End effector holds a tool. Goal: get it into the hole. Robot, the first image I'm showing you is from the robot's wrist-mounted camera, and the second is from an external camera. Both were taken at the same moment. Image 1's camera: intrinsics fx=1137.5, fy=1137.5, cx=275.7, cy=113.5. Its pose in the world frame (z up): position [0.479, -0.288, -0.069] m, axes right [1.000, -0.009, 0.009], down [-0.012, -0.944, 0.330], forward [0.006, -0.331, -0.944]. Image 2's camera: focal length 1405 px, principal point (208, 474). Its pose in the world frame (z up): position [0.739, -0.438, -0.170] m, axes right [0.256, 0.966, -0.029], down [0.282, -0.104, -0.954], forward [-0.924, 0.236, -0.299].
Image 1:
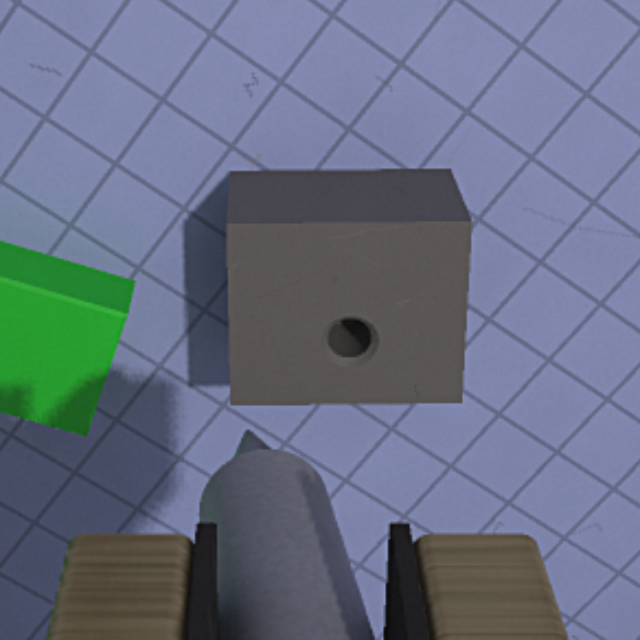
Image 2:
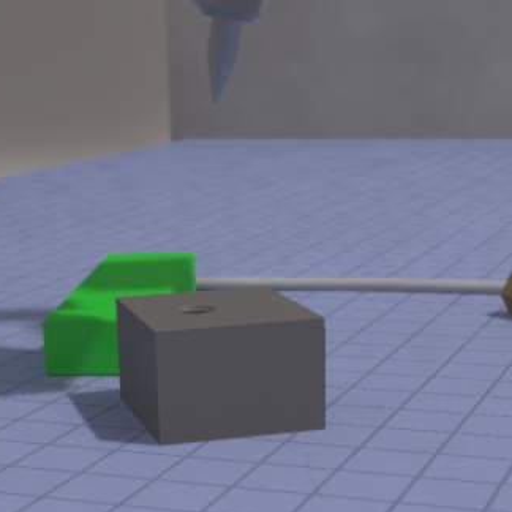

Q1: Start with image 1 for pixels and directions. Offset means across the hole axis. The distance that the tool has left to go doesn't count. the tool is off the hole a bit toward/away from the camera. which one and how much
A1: toward, 10.0 mm

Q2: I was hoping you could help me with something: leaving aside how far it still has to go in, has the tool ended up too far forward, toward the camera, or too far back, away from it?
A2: forward

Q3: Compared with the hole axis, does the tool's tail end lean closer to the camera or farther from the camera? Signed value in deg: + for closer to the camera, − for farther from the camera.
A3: 8

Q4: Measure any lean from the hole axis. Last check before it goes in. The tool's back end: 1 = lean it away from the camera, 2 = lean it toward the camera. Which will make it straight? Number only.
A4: 1

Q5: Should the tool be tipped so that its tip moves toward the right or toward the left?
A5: Its tip should move toward the right.
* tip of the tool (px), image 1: (248, 433)
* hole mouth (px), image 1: (350, 341)
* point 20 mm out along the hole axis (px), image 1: (360, 419)
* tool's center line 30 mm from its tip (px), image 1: (279, 581)
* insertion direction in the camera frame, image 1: [-0.01, -0.33, 0.94]
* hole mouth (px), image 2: (192, 309)
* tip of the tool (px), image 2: (215, 102)
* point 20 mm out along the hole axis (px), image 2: (189, 199)
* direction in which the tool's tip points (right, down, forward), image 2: [-0.14, 0.92, 0.36]
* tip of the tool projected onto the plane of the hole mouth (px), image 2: (220, 292)
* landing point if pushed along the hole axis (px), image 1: (251, 288)
